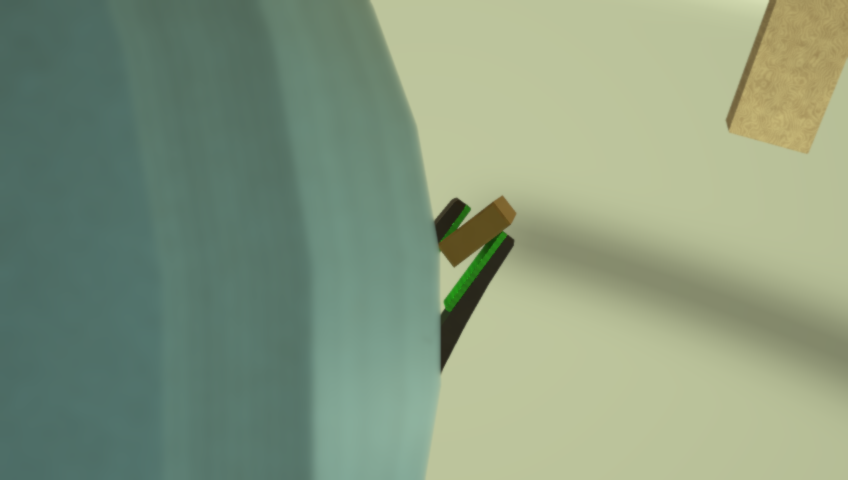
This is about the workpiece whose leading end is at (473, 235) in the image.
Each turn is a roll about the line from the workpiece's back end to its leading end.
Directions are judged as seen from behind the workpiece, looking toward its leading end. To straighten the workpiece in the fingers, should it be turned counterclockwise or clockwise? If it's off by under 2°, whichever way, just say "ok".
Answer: Clockwise
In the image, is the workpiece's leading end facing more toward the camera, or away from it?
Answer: Toward
